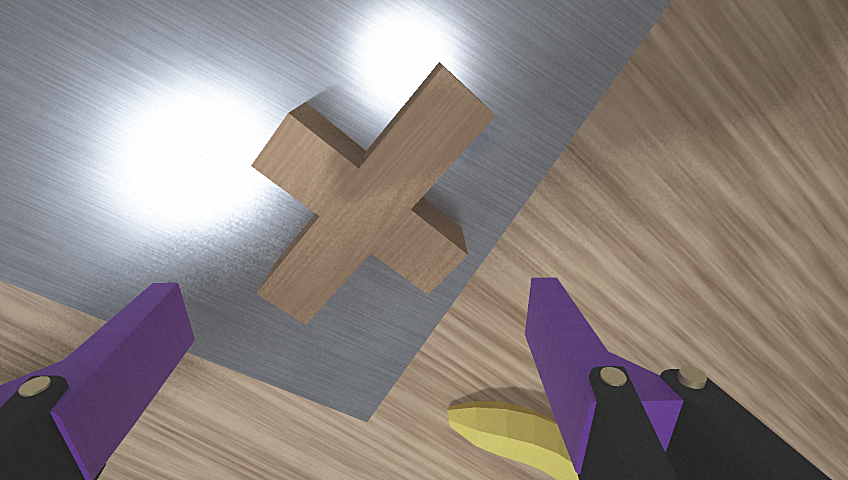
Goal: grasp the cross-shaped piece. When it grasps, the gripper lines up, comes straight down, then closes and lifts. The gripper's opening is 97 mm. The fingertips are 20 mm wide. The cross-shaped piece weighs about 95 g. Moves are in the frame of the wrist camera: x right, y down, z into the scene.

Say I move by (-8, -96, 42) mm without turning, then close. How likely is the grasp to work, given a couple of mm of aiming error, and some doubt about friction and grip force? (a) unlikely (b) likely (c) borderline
a

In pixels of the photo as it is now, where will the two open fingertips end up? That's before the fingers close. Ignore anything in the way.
(226, 43) and (480, 41)

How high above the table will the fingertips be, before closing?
18 mm
